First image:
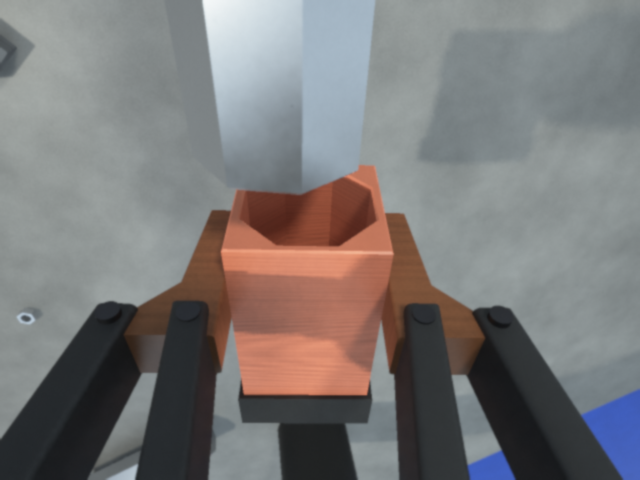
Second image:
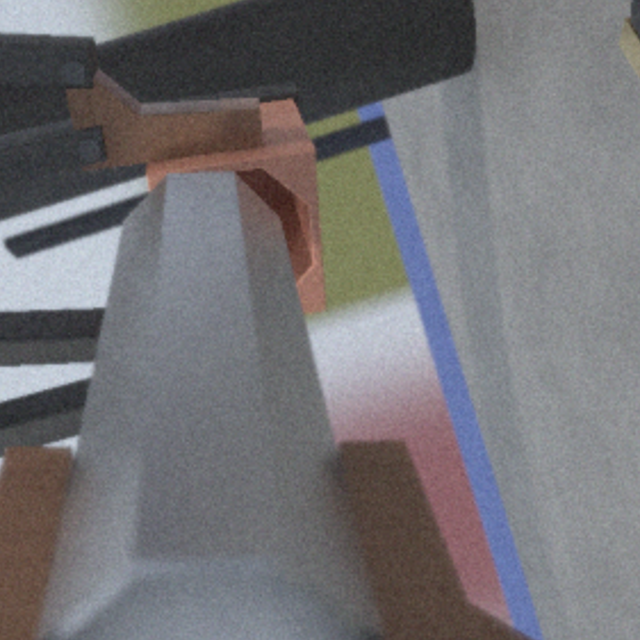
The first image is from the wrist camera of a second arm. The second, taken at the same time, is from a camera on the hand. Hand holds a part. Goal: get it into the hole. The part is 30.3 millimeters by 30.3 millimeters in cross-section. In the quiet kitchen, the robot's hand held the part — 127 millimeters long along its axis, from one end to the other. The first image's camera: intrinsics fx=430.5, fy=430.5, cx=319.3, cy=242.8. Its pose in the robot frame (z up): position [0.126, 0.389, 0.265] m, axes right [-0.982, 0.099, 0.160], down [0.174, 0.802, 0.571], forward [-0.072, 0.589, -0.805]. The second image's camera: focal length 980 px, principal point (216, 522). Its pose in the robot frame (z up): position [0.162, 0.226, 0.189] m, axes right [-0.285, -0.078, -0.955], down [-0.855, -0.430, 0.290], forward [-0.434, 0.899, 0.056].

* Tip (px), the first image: (280, 151)
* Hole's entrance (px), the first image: (308, 201)
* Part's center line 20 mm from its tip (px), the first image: (277, 41)
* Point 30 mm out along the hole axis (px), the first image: (310, 70)
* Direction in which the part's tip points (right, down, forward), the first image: [-0.03, 0.76, 0.65]
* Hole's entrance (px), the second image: (240, 245)
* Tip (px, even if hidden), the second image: (202, 250)
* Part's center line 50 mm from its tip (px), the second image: (204, 353)
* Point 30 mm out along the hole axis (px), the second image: (246, 295)
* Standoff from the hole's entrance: 0.017 m
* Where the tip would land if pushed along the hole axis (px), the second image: (201, 224)
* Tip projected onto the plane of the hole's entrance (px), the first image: (283, 221)

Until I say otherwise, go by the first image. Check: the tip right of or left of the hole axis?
Left

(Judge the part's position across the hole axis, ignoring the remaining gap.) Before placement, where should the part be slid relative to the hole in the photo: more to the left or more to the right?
It should be slid more to the right.

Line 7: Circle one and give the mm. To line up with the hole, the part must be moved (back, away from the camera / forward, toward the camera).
Back, away from the camera, 7 mm

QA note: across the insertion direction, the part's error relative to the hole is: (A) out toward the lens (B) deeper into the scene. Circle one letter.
A
